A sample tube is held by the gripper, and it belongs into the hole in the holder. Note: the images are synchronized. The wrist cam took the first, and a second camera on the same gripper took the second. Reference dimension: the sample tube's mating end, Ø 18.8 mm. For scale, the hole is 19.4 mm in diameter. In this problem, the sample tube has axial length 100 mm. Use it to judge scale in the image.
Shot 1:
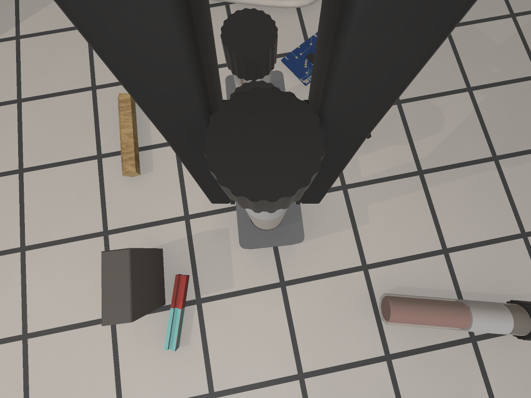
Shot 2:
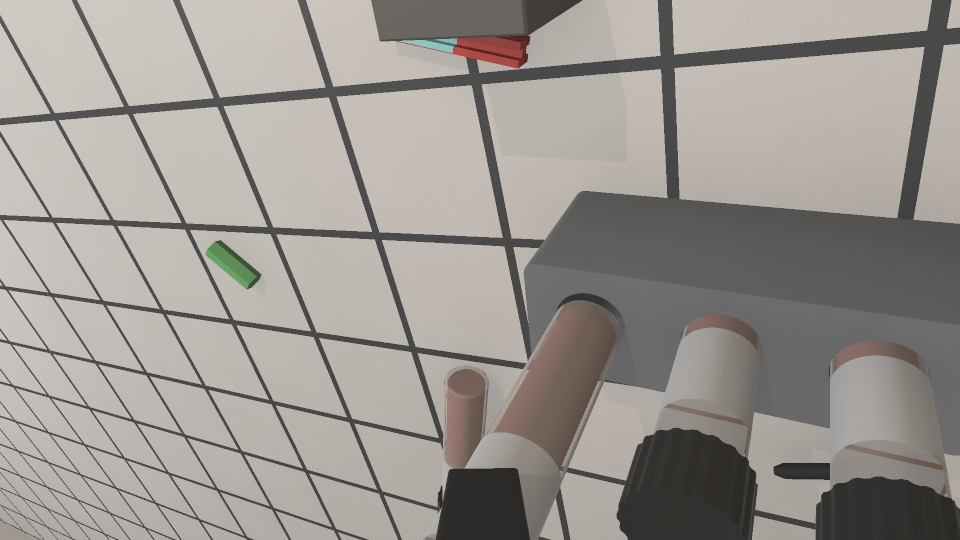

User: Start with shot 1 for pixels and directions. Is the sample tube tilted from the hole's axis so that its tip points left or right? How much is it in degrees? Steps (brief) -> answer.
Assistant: Tip at (266, 212)
50 mm back along its center line: (266, 194)
If it were straight, that would be at (267, 194)
The difference has a component of 1.0 px left
At about 2.68 px/mm, that's 1.0 / 2.68 = 0.4 mm
Its rear end leans asin(0.4 / 50) = 0° that way
Answer: 0°
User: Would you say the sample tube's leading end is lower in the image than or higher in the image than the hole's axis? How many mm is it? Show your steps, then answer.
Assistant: Tip at (266, 212), hole at (266, 213)
Gap along the axis ≈ 1.8 mm
Pushed straight in, it lands at (266, 213)
Its miss has a component of 0.2 px toward the top of the picture
Scale that way ≈ 1.76 px/mm
Offset = 0.2 / 1.76 = 0.1 mm
Answer: 0.1 mm higher
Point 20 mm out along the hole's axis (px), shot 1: (266, 207)
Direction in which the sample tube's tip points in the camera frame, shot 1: [0.01, 0.19, 0.98]
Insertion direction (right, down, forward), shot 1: [0.00, 0.19, 0.98]
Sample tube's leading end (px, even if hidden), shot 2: (588, 327)
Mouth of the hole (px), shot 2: (589, 322)
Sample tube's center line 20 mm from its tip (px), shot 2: (564, 375)
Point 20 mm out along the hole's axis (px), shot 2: (566, 370)
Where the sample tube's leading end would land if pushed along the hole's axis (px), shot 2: (590, 323)
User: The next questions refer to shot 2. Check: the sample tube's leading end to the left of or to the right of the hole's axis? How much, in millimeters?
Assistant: 0.2 mm right
